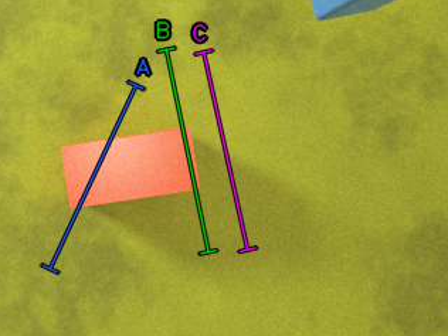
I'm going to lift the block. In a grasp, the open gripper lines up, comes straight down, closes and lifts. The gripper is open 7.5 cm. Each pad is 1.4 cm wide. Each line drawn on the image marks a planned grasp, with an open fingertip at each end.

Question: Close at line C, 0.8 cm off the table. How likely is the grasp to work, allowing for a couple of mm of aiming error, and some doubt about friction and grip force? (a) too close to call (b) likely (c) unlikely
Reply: c
